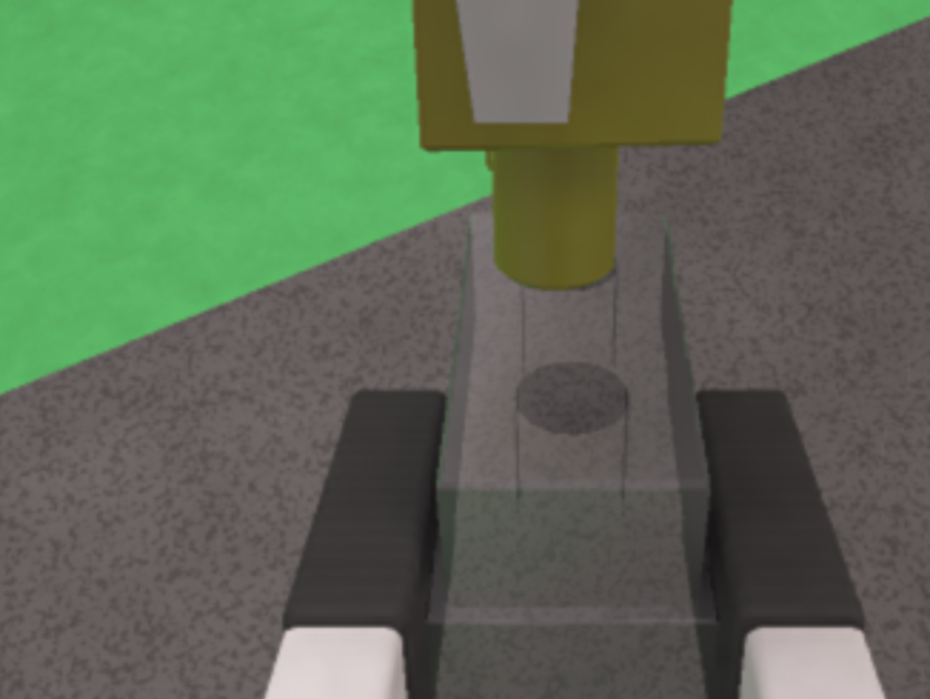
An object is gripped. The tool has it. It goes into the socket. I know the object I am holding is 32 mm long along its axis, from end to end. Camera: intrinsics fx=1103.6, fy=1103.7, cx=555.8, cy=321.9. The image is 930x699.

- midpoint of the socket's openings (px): (570, 324)
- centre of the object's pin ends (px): (543, 213)
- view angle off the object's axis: 67 deg
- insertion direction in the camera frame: [0.00, 0.81, 0.58]
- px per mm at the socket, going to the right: 12.1
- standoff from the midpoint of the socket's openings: 12.6 mm
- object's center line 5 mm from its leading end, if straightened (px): (543, 152)
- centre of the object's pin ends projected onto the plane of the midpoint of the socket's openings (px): (544, 351)
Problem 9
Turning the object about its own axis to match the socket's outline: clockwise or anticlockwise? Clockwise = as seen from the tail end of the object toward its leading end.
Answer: clockwise
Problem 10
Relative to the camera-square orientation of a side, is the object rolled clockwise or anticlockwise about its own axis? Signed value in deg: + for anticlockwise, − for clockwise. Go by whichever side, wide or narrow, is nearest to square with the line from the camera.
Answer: 5
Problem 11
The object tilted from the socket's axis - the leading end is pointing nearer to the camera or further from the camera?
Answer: nearer
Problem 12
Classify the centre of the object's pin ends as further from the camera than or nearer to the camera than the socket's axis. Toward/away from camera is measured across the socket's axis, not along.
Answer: nearer
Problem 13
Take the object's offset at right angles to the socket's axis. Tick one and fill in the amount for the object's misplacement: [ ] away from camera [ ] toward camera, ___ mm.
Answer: Toward camera, 3.6 mm
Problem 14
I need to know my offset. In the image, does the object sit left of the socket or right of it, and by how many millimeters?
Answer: Left of it, 2.1 mm
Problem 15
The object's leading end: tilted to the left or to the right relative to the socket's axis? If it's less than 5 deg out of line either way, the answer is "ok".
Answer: ok
